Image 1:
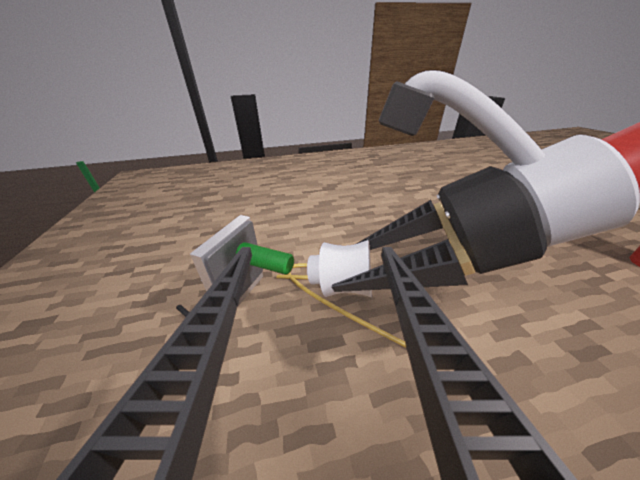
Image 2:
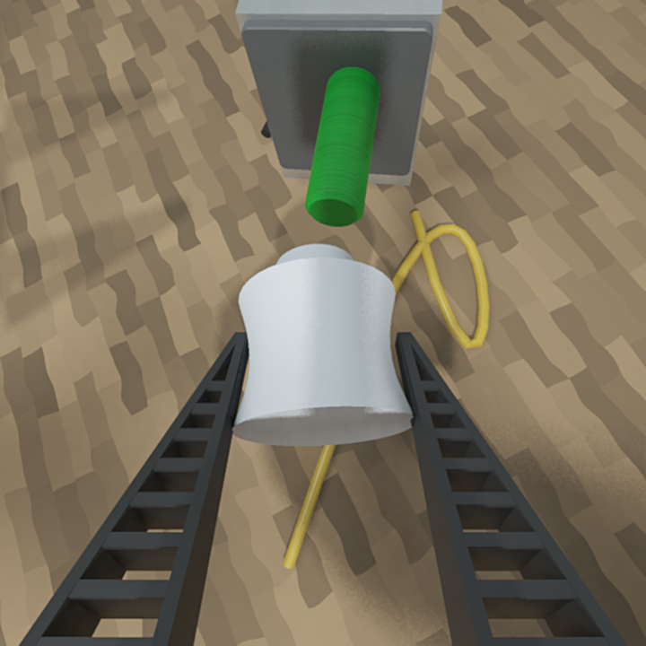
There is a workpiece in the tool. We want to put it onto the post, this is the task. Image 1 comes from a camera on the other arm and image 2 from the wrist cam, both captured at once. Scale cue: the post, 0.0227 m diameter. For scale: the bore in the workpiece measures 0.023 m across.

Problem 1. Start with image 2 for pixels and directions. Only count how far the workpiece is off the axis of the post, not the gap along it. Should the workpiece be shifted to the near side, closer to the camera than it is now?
No
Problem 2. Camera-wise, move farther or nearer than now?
Farther
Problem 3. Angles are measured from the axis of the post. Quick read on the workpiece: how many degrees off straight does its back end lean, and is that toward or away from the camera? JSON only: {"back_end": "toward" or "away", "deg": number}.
{"back_end": "toward", "deg": 12}
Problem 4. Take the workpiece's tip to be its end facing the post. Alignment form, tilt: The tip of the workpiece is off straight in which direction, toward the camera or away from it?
The tip is off straight by 12° away from the camera.
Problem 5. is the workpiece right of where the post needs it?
no
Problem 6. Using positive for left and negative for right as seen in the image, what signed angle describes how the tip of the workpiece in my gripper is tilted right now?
11°
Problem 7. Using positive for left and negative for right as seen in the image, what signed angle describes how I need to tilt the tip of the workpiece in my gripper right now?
-11°
